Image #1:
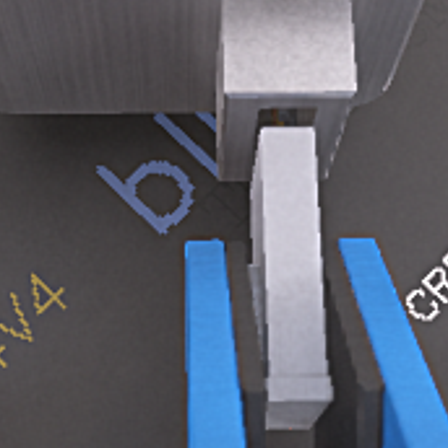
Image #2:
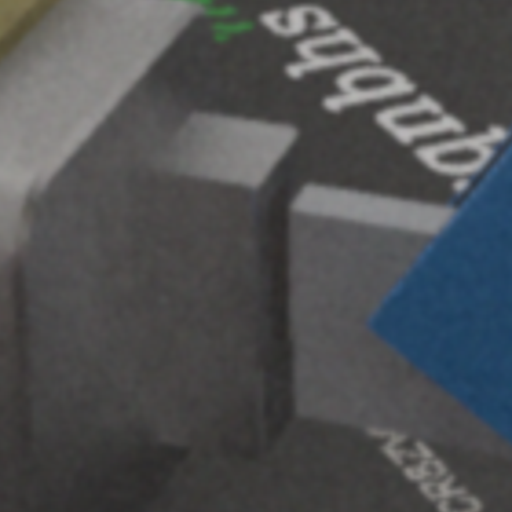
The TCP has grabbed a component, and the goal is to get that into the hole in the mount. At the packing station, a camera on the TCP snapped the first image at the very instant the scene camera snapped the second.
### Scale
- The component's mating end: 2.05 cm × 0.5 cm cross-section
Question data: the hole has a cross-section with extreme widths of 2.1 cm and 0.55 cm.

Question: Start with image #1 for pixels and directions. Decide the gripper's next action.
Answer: It's lined up and straight, so slide it straight in.
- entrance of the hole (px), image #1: [280, 142]
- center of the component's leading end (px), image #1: [280, 158]
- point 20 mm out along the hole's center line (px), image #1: [289, 342]
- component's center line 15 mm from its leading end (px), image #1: [286, 307]
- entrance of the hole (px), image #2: [281, 295]
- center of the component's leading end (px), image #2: [298, 298]
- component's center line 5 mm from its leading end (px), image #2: [352, 308]
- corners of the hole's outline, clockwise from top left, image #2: [288, 176], [294, 383], [274, 413], [268, 203]
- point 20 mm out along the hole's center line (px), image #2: [499, 334]
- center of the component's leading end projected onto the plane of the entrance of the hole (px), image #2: [280, 295]
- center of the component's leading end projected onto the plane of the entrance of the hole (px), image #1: [279, 142]
